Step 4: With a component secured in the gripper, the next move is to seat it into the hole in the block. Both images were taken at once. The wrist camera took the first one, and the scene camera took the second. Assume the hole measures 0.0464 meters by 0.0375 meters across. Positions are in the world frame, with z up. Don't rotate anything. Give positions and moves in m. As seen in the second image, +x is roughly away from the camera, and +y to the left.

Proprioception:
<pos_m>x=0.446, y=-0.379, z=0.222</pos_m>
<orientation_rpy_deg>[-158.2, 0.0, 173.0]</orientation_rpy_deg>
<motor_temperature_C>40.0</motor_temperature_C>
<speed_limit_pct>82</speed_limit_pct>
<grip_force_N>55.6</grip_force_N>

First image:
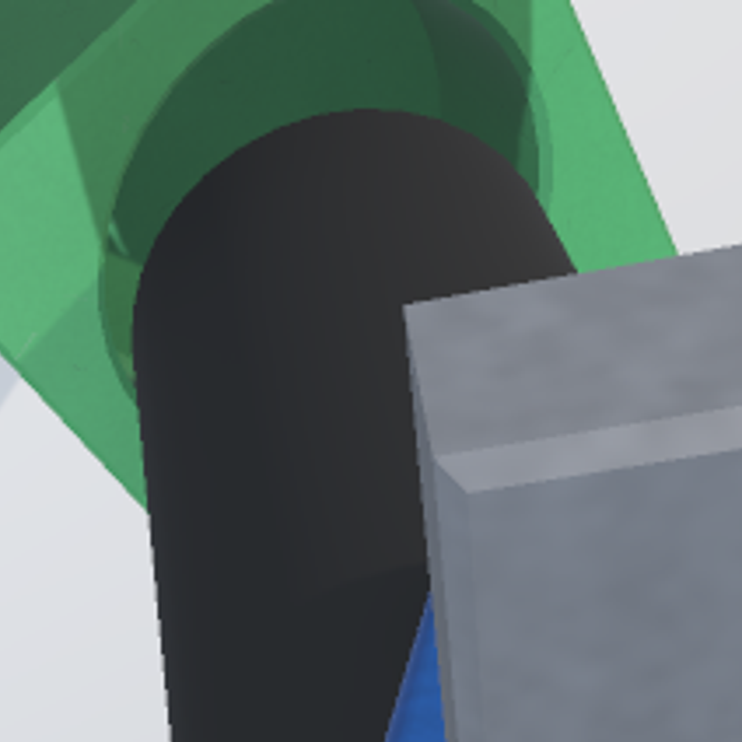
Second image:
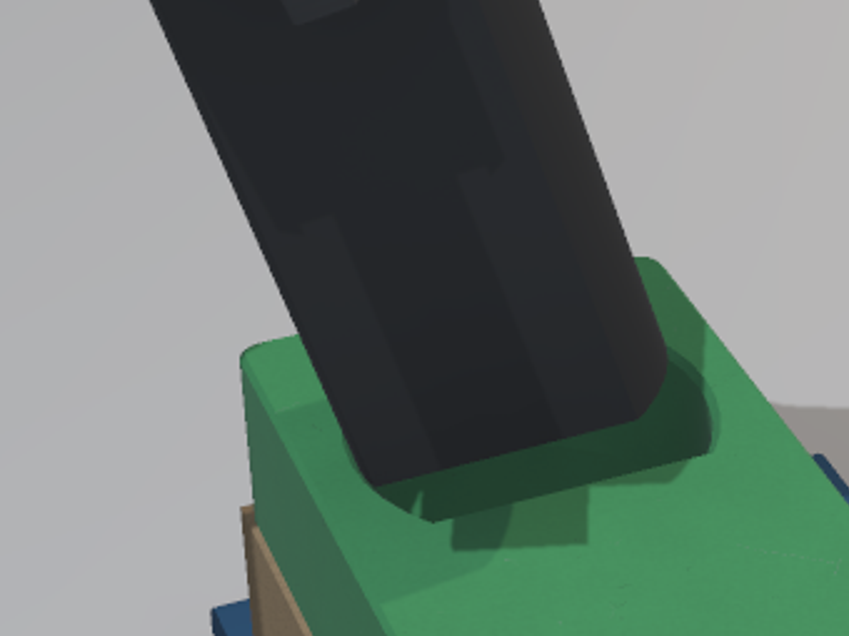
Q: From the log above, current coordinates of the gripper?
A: x=0.446, y=-0.379, z=0.222
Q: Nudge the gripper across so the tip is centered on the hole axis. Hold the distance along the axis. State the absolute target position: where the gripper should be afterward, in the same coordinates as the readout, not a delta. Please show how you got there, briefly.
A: Now at x=0.446, y=-0.379, z=0.222
Move by x=0.004, y=-0.003, z=0.000
x: 0.446 + 0.004 = 0.450
y: -0.379 - 0.003 = -0.382
z: 0.222 + 0.000 = 0.222
Answer: x=0.450, y=-0.382, z=0.222
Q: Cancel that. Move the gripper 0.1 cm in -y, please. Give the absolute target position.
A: x=0.446, y=-0.380, z=0.222
